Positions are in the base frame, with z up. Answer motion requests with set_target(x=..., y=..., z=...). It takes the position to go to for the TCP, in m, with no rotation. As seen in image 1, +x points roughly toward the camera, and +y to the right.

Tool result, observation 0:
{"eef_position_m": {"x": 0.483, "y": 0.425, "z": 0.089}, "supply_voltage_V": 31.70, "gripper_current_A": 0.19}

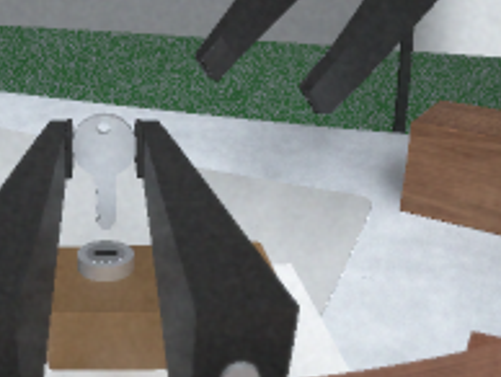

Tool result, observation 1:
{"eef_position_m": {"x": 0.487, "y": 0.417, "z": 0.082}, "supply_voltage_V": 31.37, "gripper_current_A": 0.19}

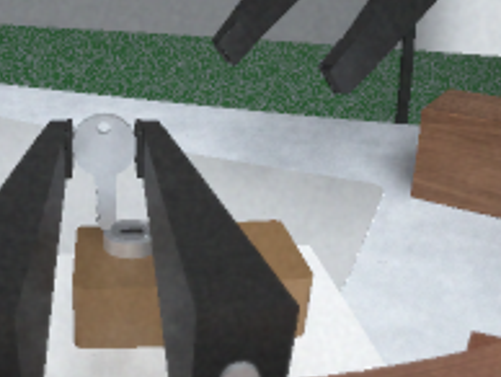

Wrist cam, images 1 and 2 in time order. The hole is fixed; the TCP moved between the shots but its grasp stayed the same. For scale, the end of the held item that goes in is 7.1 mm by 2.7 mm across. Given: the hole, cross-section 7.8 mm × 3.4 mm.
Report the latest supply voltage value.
31.37 V
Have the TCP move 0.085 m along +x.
set_target(x=0.572, y=0.417, z=0.082)
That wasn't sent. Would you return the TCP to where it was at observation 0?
set_target(x=0.483, y=0.425, z=0.089)
